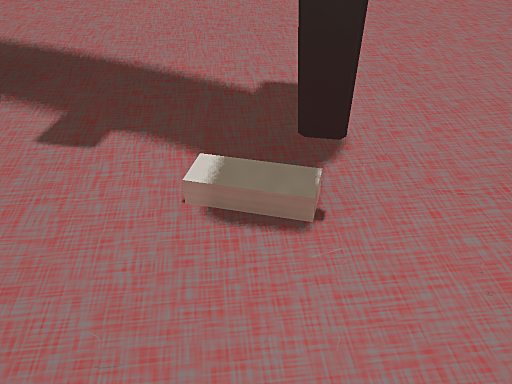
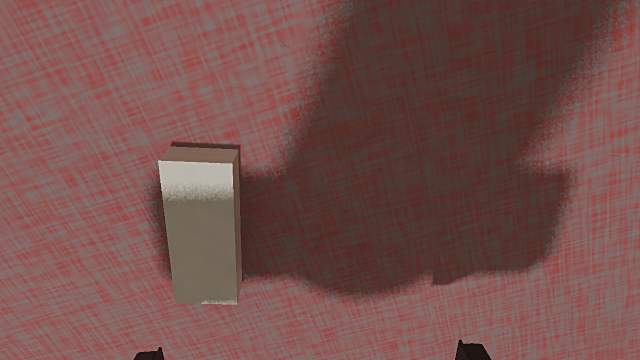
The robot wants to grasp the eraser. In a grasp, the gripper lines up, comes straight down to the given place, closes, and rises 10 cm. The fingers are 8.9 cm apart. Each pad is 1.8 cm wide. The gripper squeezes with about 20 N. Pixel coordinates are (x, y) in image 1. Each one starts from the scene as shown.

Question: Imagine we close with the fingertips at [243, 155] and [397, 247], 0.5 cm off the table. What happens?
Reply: It slips out as the fingers close.

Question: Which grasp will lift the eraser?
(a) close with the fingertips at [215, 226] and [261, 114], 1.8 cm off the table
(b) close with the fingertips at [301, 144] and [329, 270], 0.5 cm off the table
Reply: (b)

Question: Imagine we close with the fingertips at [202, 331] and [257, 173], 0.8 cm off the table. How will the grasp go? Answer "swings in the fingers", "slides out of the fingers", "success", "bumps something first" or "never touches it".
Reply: bumps something first

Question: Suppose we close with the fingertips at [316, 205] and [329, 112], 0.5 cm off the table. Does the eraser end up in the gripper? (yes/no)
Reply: no

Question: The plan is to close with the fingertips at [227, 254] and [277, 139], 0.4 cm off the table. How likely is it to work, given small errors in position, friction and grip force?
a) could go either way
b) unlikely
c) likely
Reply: c

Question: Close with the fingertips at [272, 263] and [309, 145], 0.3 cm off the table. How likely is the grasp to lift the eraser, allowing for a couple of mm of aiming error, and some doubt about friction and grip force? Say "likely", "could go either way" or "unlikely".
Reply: likely
